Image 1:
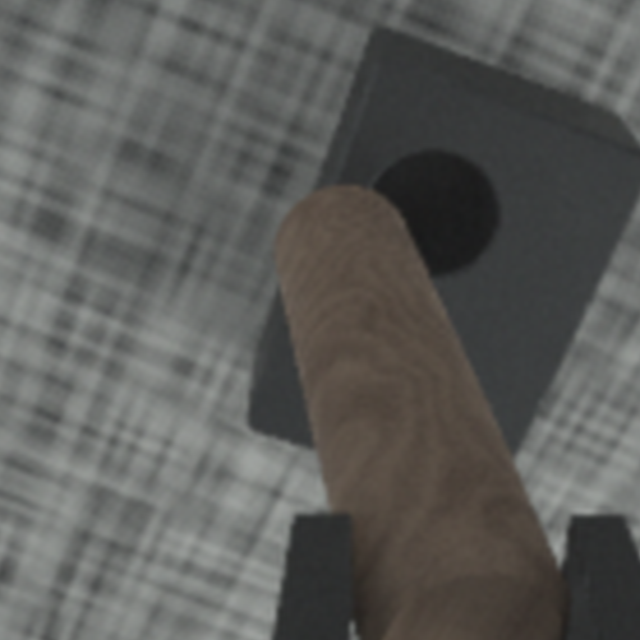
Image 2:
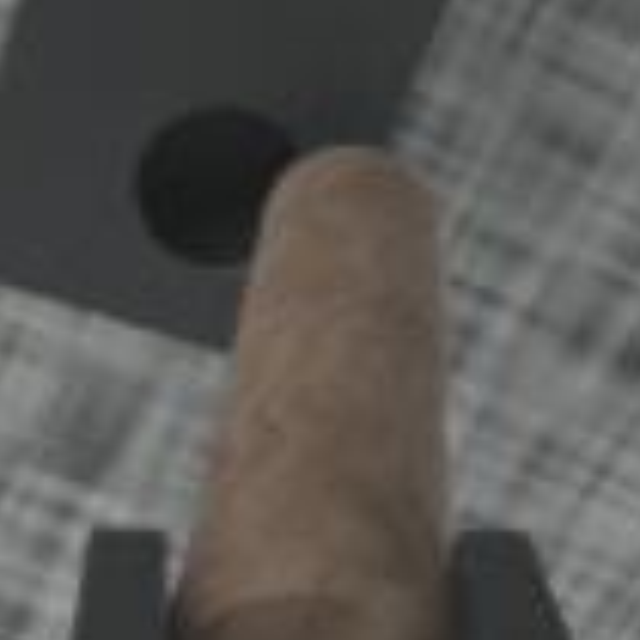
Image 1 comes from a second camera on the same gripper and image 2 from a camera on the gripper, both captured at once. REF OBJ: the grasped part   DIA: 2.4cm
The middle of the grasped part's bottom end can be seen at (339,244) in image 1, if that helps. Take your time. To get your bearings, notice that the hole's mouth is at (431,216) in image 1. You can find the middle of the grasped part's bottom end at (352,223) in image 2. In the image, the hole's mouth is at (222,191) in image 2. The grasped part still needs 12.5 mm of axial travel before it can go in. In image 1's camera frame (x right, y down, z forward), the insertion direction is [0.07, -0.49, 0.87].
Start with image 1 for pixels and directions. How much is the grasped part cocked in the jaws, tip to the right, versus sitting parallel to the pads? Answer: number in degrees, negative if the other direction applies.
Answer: -8.3

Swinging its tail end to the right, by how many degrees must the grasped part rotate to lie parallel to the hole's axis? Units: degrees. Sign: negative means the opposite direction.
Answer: -8.0

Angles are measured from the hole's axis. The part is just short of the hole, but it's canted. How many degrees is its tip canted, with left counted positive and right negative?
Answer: +8.0°

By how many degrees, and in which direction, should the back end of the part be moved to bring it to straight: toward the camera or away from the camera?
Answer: 3.0°, toward the camera

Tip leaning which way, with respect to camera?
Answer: Toward the camera.

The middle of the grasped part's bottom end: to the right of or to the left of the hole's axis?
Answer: left

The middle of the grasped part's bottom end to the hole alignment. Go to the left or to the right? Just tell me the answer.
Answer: right
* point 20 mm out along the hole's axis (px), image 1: (439,257)
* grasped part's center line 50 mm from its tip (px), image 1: (388,387)
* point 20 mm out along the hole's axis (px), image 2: (228,249)
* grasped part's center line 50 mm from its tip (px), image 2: (335,389)
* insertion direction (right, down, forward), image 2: [0.07, -0.49, 0.87]
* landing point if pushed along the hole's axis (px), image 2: (342,188)
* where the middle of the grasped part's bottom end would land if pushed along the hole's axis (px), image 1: (339,219)
